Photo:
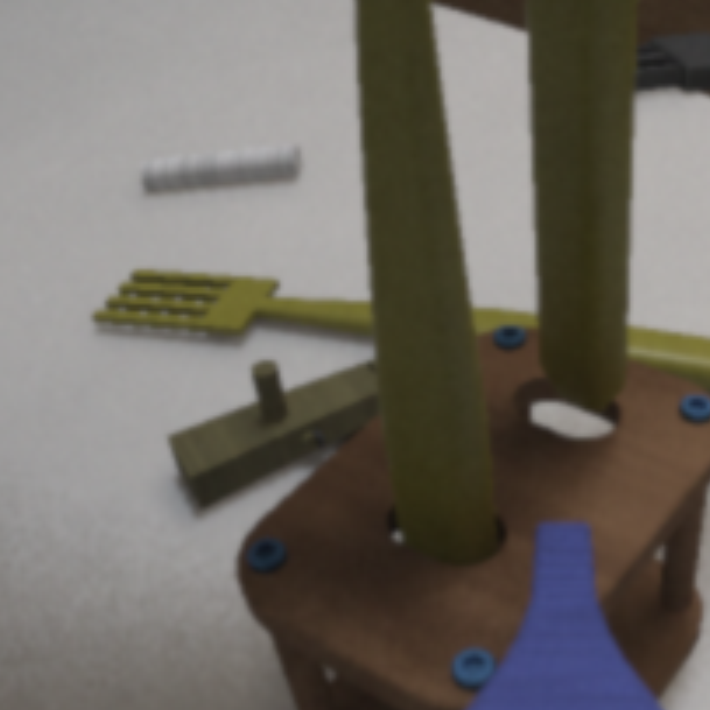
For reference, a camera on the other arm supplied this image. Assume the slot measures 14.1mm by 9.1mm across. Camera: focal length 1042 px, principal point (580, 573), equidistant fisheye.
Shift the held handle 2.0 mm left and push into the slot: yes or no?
No. Turn the held handle 14° counterclockwise, as seen from its rear end. Then make that move, and guide it straight in.
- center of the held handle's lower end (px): (582, 396)
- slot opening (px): (566, 406)
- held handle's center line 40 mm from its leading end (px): (581, 88)
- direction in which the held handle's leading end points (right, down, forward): [0.00, 0.64, 0.77]
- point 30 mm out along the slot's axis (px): (565, 186)
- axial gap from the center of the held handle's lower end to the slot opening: 1.8 mm
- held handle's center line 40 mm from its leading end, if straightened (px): (586, 83)
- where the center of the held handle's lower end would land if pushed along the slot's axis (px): (582, 408)
